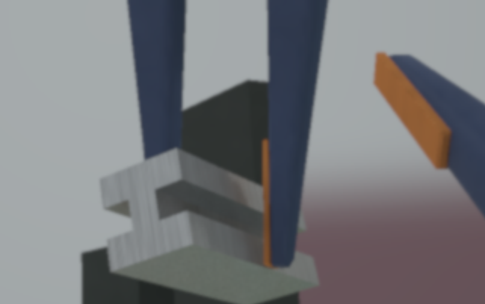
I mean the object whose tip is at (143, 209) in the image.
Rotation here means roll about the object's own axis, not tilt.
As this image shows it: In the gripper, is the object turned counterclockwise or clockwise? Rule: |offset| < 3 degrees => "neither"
Counterclockwise

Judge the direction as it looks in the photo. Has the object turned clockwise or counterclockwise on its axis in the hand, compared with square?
Counterclockwise

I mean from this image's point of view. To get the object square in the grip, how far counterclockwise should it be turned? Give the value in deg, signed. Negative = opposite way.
-12

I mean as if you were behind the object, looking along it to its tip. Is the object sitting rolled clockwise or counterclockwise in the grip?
Clockwise
